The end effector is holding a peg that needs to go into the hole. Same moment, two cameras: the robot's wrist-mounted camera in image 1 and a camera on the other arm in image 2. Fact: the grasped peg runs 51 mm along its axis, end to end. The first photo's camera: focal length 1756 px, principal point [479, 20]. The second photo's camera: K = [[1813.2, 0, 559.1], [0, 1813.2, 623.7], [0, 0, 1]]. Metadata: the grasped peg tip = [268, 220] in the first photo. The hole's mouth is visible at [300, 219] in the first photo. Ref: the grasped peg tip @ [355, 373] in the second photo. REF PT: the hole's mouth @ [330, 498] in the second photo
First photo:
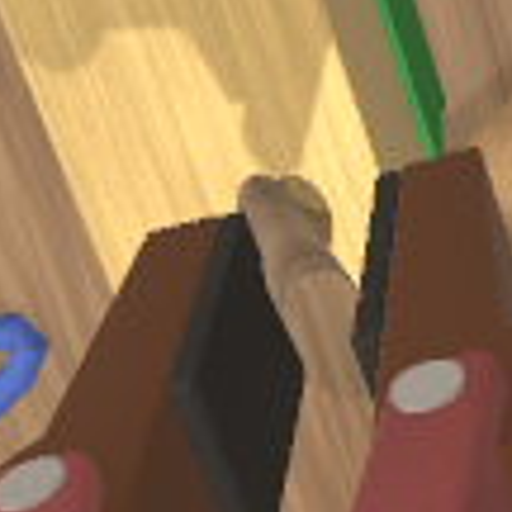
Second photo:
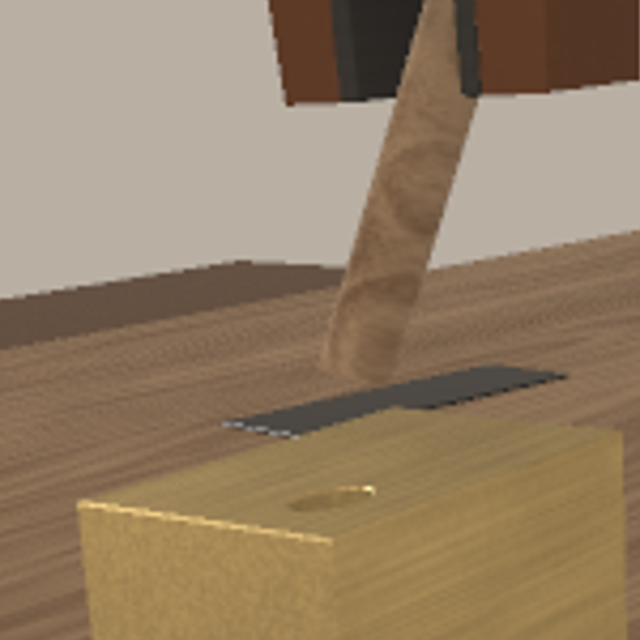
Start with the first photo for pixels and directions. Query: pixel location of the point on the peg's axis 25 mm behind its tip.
[296, 267]
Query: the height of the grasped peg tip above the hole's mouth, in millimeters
11.3 mm
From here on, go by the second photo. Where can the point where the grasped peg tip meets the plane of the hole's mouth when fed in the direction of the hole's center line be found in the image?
[363, 485]
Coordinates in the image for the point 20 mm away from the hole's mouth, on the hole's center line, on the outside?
[316, 290]
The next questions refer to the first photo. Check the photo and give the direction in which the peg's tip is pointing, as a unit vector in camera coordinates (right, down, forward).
[-0.21, -0.05, 0.98]
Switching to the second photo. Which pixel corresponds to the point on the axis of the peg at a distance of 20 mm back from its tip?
[415, 173]
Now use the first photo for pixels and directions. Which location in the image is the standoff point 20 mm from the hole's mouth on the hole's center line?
[281, 310]
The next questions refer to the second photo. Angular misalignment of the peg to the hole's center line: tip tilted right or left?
left
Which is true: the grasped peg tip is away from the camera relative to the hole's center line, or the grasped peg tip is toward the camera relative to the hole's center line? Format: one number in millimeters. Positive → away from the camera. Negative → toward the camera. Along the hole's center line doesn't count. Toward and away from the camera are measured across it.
4.6
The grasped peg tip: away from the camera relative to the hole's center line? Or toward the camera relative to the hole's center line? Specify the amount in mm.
away, 4.6 mm
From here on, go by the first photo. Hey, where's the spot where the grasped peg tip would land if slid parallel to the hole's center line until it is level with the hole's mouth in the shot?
[279, 173]
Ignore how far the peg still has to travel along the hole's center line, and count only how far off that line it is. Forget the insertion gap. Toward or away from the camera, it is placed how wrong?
Too much toward the camera
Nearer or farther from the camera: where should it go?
farther
